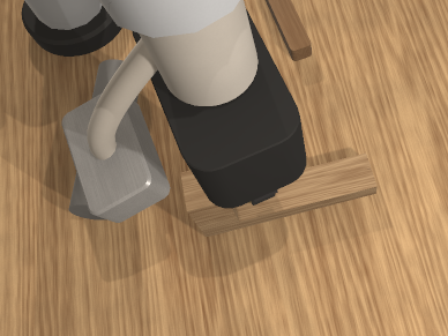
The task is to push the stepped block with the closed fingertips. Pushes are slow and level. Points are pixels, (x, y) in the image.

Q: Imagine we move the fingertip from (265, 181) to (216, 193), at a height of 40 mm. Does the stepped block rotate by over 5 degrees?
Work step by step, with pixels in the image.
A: In the image, it goes mostly left.
The center of mass is at (259, 195). Projected to the push's height, it's at (255, 185).
The push's line passes through the center of mass.
Pushing left, through the center of mass, slides it with almost no turn.
Answer: No.
